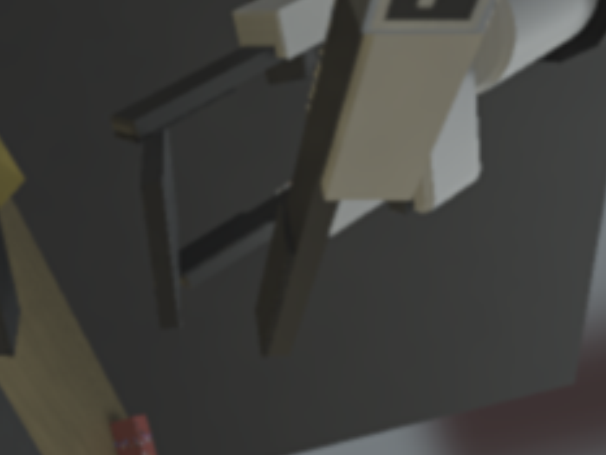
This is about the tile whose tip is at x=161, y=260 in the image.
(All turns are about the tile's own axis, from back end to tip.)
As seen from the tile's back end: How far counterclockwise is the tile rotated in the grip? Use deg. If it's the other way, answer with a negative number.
11
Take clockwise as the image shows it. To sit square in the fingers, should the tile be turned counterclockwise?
yes
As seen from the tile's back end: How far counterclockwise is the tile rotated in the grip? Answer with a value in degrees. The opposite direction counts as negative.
11
